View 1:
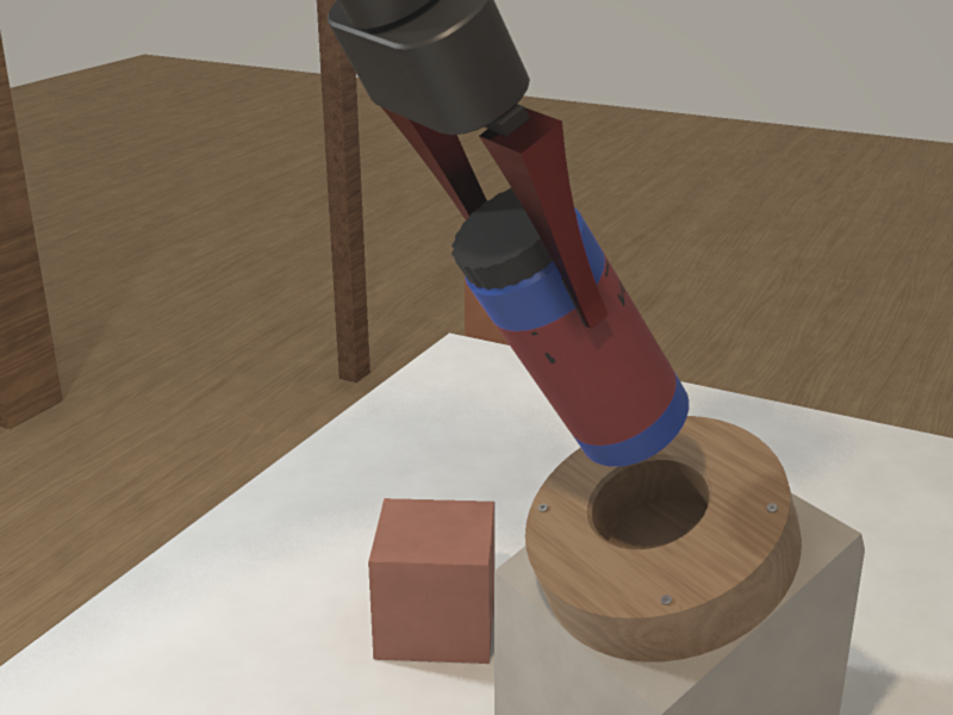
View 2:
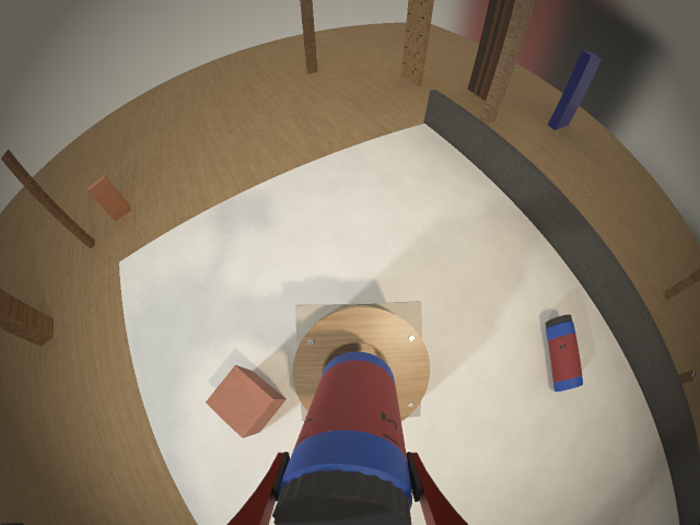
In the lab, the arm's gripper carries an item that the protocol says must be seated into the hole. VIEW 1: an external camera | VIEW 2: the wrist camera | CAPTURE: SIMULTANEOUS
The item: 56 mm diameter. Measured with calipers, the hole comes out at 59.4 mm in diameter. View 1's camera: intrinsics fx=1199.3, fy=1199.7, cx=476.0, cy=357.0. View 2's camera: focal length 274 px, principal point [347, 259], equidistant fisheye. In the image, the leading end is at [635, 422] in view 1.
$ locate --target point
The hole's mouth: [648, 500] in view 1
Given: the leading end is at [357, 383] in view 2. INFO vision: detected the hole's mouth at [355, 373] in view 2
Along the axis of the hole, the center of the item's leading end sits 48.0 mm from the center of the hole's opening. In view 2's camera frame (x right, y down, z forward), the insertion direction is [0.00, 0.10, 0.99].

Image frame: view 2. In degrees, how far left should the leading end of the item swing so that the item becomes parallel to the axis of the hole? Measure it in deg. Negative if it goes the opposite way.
5
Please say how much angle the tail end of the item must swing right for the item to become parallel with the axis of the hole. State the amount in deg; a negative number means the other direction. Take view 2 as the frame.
5
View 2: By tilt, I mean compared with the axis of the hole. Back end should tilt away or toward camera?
toward
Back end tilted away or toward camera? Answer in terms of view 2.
away
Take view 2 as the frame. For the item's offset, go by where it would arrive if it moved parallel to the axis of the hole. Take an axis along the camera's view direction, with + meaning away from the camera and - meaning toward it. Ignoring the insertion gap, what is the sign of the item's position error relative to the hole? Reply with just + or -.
-
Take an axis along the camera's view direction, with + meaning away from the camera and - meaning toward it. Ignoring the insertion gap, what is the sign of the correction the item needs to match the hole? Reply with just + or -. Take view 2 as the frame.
+
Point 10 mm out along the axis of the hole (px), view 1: [643, 486]
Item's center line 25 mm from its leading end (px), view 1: [613, 387]
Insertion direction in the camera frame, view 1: [0.32, 0.75, 0.58]
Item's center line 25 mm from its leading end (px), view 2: [356, 400]
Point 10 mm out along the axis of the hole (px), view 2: [356, 376]
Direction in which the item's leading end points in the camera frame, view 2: [0.08, -0.06, 1.00]
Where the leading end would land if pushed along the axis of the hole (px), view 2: [355, 366]
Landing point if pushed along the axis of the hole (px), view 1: [659, 492]
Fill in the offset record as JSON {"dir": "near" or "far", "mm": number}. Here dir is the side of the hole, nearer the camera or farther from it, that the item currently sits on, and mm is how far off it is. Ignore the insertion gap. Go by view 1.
{"dir": "far", "mm": 3.1}
